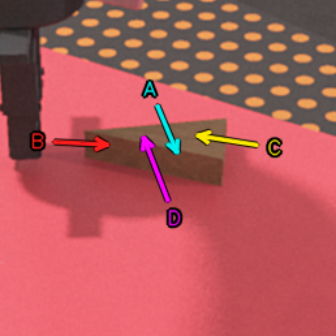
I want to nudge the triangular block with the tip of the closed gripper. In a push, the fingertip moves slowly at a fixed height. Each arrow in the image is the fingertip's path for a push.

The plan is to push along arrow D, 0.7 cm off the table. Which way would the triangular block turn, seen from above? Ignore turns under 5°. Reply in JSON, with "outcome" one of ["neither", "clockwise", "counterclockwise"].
{"outcome": "clockwise"}
